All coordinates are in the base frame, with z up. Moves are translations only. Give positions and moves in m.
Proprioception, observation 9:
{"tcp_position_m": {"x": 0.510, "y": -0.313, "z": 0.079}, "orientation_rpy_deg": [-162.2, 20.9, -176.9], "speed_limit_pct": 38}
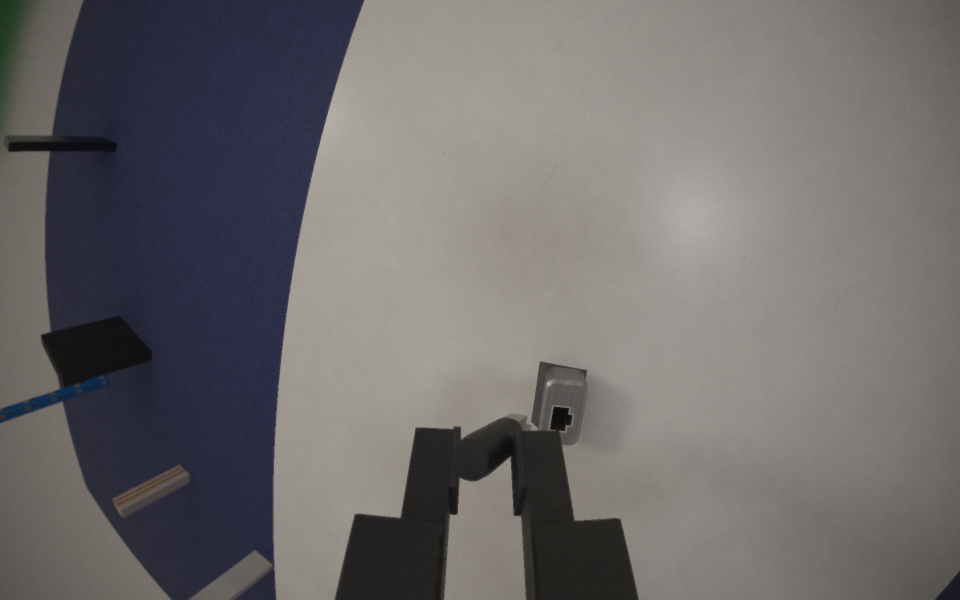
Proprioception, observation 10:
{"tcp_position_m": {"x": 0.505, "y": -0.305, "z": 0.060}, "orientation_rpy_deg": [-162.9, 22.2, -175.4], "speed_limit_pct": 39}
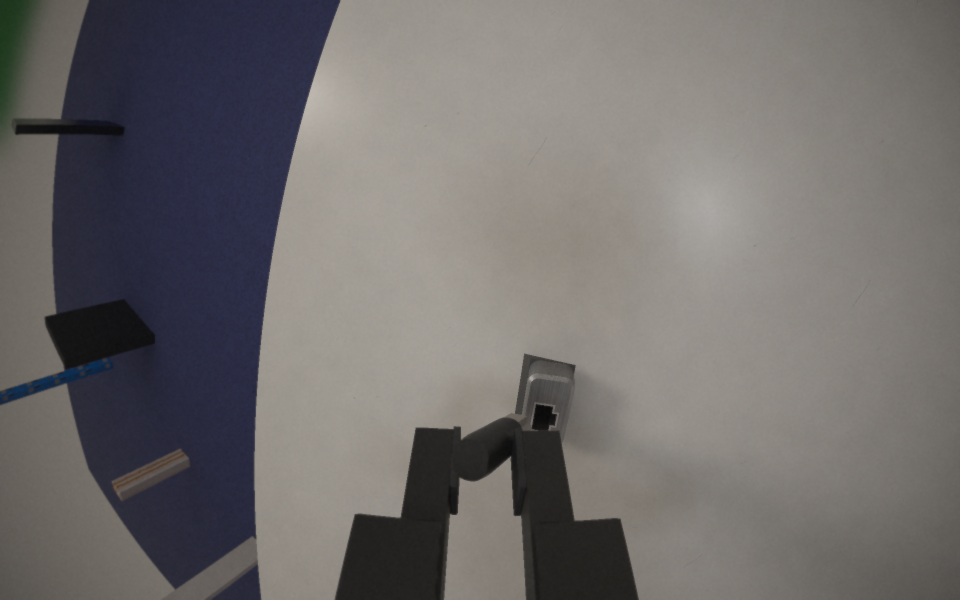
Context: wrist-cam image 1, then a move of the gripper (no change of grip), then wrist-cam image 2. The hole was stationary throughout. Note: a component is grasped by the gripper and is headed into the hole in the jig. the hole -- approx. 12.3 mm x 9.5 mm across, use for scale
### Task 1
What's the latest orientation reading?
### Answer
[-162.9, 22.2, -175.4]

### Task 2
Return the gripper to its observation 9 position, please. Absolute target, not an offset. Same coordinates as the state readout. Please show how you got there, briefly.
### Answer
Now at {"x": 0.505, "y": -0.305, "z": 0.060}
Move by {"x": 0.005, "y": -0.008, "z": 0.019}
x: 0.505 + 0.005 = 0.510
y: -0.305 - 0.008 = -0.313
z: 0.060 + 0.019 = 0.079
Answer: {"x": 0.510, "y": -0.313, "z": 0.079}

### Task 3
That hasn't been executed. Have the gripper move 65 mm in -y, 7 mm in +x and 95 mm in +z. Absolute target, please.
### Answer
{"x": 0.512, "y": -0.370, "z": 0.155}
